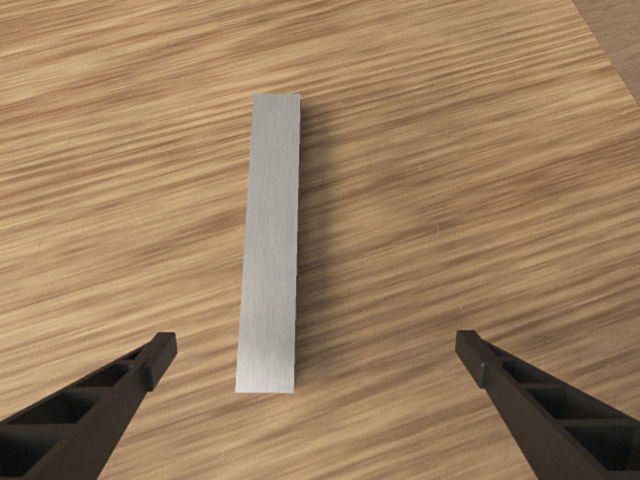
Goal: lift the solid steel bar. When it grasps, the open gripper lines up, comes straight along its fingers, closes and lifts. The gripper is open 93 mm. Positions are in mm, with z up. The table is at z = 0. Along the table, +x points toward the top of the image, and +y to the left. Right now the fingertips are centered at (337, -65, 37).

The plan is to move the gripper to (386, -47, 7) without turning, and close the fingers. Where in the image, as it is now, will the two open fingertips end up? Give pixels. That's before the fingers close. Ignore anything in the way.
(171, 228) and (380, 227)

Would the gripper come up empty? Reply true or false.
false

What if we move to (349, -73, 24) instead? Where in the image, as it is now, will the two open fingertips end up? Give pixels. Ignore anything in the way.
(212, 309) and (460, 308)
